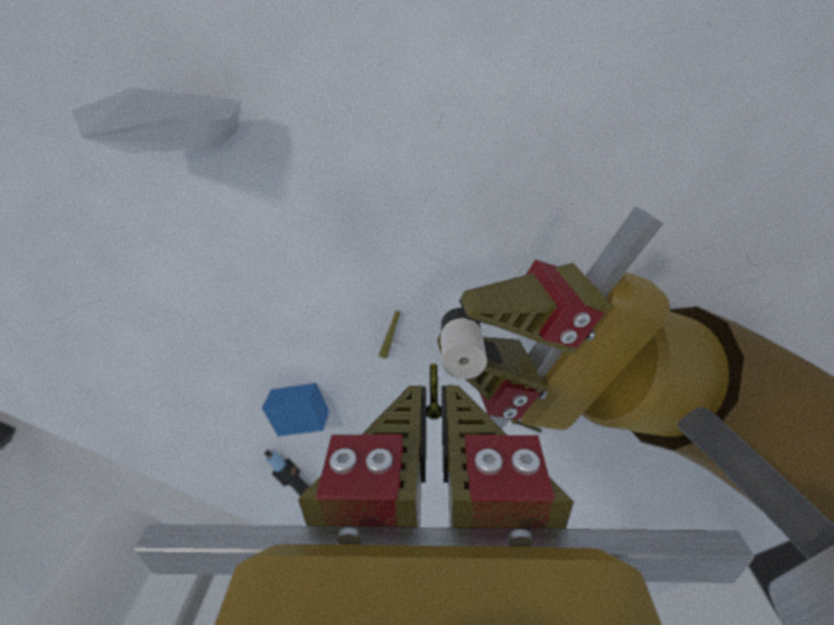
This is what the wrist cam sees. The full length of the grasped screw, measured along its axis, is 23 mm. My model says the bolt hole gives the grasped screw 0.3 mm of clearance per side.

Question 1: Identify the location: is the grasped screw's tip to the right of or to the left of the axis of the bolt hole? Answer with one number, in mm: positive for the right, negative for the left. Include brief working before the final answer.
Tip at (433, 366), bolt hole at (464, 362)
Gap along the axis ≈ 2.1 mm
Pushed straight in, it lands at (433, 362)
Its miss has a component of 30.6 px to the left
Scale that way ≈ 2.9 px/mm
Offset = 30.6 / 2.9 = 10.6 mm
Final answer: -10.6
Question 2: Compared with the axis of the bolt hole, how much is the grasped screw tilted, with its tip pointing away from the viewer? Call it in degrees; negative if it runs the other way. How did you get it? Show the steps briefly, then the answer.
If it were straight, the grasped screw would be seen about 40° from end-on
It's seen about 37° from end-on
Its back end leans 40 - 37 = 3° toward the viewer, so its tip points away from the viewer
Final answer: 3
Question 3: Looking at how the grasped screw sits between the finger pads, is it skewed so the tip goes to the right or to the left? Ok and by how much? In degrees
0°
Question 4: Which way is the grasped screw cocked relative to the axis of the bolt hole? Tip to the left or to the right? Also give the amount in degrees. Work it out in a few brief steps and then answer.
Tip at (433, 366)
20 mm back along its center line: (434, 406)
If it were straight, that would be at (433, 409)
The difference has a component of 0.4 px to the right
At about 3.32 px/mm, that's 0.4 / 3.32 = 0.1 mm
Its back end leans asin(0.1 / 20) = 0° that way
Final answer: 0°
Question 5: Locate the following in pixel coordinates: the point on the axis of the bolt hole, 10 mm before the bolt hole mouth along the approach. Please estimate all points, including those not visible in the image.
(466, 381)
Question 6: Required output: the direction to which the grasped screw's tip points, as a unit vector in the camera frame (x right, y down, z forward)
[0.03, -0.50, 0.87]
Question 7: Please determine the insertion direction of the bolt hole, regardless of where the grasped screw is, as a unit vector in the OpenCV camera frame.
[0.03, -0.54, 0.84]
